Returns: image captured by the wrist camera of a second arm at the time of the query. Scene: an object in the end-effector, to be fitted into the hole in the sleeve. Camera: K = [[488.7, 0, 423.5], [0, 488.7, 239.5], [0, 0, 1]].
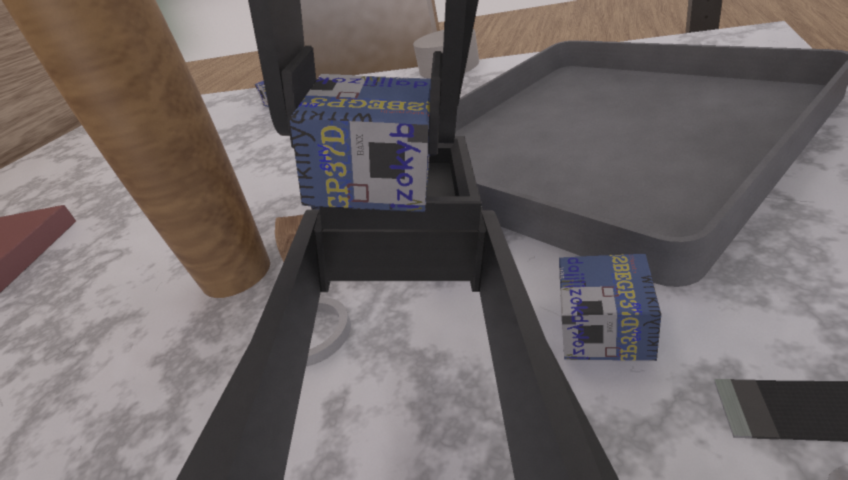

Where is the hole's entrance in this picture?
(401, 163)
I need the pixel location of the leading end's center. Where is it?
(371, 180)
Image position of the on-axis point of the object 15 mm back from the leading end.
(369, 119)
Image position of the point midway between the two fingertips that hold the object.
(370, 134)
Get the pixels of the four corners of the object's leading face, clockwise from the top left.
(328, 153), (427, 158), (422, 211), (304, 206)
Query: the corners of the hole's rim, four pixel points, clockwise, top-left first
(350, 140), (450, 141), (460, 192), (340, 191)
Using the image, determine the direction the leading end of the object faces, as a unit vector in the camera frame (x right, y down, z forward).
[-0.03, 0.81, 0.59]
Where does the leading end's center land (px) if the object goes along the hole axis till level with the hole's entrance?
(371, 181)
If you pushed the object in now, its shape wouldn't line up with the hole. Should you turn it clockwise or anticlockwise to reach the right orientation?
Turn it anticlockwise.
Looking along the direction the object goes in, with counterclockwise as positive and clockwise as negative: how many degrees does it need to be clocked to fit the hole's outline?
5°
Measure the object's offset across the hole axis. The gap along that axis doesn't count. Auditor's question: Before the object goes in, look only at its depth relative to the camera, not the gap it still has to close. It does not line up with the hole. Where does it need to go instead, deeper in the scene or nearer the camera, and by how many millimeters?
Deeper in the scene, 9.2 mm
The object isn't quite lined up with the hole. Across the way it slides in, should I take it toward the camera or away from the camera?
away
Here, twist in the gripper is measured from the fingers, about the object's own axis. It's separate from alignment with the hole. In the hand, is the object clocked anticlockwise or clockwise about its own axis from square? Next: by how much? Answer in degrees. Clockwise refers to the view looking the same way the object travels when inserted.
0°
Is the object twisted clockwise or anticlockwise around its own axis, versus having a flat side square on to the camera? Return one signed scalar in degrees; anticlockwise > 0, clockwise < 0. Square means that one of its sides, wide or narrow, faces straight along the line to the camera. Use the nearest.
-8
